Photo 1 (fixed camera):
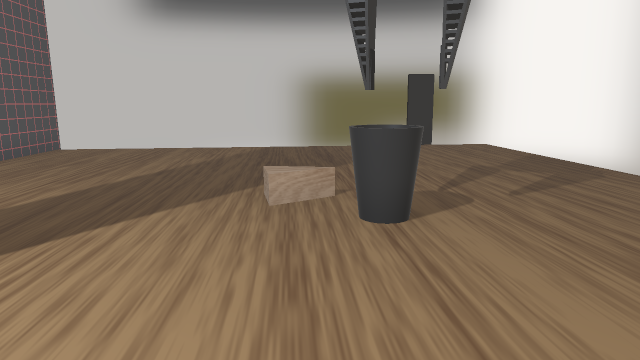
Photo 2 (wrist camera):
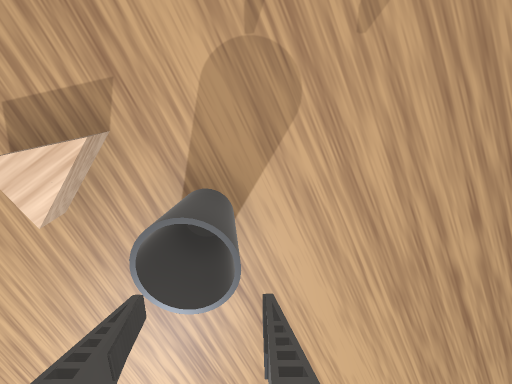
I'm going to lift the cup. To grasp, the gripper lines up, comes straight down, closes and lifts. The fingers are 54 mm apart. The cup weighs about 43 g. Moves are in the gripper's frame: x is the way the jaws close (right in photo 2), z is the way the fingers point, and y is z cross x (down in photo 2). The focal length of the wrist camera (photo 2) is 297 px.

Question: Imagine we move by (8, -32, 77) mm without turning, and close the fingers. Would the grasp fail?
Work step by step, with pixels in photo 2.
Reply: Open fingertips: (191, 188) and (272, 187)
Their height above the table: 32 mm
Way in: a finger hits the cup at (174, 222).
Answer: Yes.

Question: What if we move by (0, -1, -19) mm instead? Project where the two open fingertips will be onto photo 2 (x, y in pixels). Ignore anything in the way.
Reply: (128, 337) and (263, 336)

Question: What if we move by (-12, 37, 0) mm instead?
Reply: (129, 367) and (237, 366)
